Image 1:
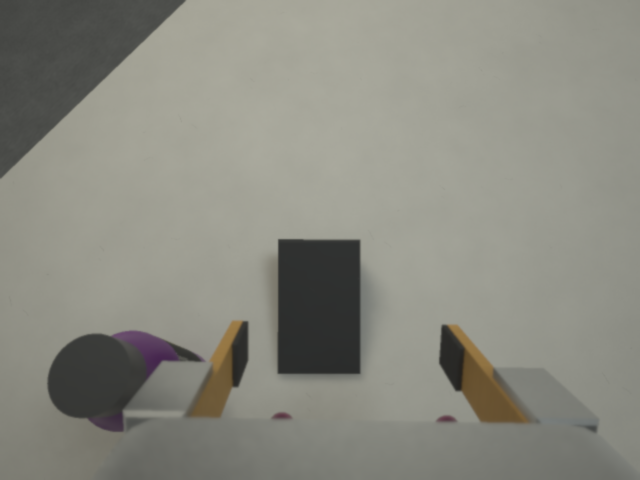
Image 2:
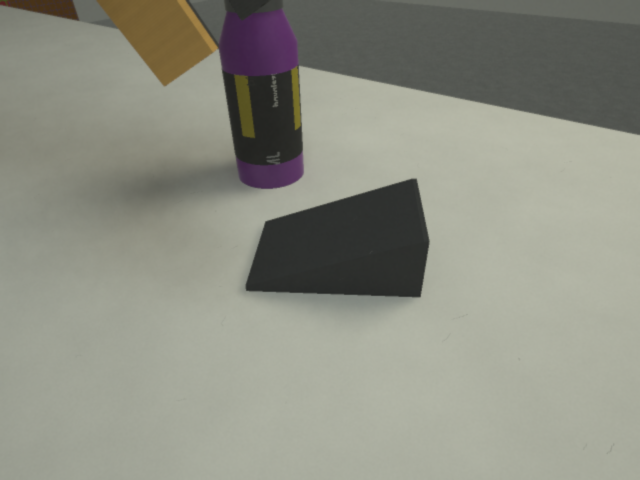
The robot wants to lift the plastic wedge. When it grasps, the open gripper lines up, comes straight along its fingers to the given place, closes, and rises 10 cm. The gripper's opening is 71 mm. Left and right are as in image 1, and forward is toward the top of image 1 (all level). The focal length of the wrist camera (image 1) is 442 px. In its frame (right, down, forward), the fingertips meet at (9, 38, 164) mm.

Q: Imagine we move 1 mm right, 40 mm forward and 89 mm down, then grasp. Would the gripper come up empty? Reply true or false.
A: false
